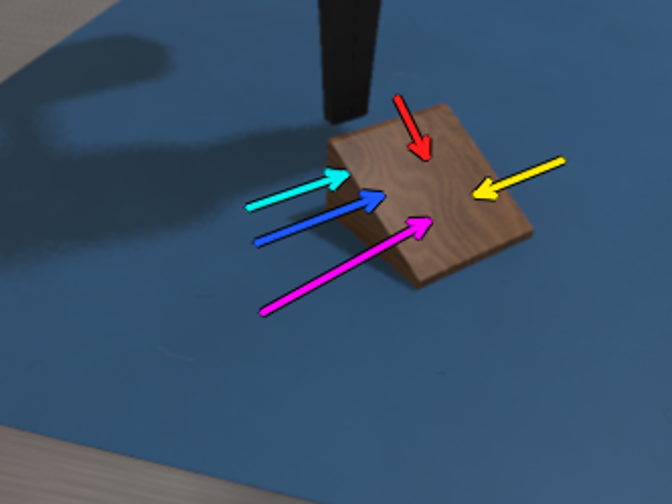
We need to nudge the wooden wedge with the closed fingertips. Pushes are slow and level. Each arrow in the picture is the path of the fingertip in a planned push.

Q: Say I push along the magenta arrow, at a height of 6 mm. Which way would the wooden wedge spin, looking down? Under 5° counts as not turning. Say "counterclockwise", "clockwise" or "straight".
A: counterclockwise

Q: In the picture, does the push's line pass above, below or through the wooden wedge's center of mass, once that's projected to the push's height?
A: Below it

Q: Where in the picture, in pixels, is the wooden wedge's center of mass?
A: (418, 190)

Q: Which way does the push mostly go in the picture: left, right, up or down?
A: right

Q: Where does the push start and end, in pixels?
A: From (263, 312) to (428, 221)
